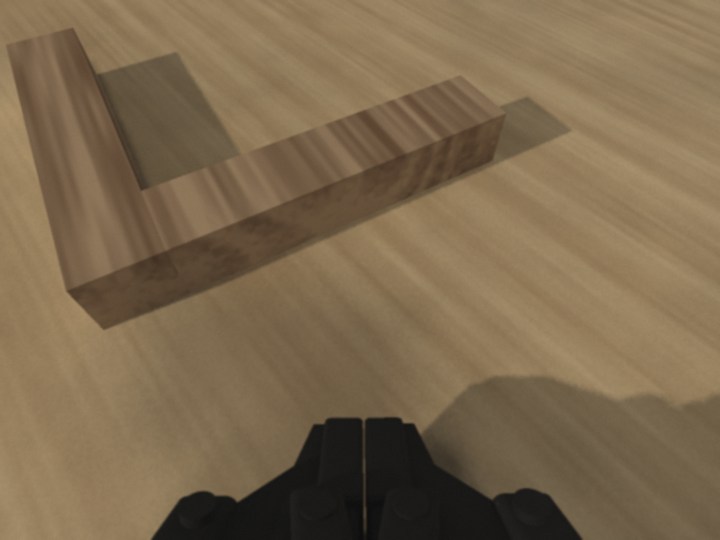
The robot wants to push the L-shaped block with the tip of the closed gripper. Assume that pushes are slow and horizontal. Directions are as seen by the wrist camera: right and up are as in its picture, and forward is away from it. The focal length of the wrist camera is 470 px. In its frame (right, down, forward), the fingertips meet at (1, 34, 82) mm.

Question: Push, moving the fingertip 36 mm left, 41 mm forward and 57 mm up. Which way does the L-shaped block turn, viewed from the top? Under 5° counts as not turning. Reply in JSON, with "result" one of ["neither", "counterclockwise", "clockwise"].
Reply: {"result": "neither"}
